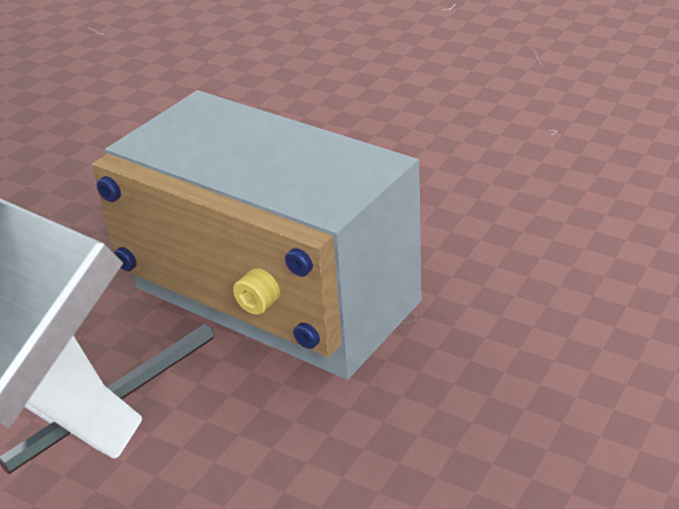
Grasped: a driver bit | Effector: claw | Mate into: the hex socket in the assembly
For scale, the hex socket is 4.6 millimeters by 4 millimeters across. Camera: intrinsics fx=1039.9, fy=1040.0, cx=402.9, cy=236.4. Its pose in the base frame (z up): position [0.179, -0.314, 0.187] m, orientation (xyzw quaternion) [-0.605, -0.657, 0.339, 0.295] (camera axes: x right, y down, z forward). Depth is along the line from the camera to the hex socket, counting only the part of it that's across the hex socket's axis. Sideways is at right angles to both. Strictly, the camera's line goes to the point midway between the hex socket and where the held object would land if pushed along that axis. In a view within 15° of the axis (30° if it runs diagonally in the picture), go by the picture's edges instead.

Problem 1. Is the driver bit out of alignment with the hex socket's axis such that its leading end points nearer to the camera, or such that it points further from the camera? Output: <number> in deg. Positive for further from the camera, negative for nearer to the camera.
-8
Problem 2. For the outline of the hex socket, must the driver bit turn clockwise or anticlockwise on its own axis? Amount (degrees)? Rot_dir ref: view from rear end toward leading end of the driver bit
Can't tell exactly from this view: somewhere between 8° clockwise and 20° anticlockwise. A closer look or another angle would help.
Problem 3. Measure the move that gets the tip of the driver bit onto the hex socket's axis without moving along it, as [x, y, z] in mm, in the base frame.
[0.3, 0.5, 0.1]
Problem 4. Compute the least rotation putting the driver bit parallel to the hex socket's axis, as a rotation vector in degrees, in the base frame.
[0, -1, 11]
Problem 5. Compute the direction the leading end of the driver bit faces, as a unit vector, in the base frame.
[-0.80, 0.61, 0.02]
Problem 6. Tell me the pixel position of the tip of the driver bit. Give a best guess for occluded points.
[209, 330]
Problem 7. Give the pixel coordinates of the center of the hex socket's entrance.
[248, 299]
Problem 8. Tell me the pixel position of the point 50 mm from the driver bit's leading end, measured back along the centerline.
[16, 457]
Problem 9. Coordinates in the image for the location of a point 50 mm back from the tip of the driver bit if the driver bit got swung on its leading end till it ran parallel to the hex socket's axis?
[44, 476]
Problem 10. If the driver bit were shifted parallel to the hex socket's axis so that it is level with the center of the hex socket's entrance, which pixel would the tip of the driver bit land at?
[246, 298]
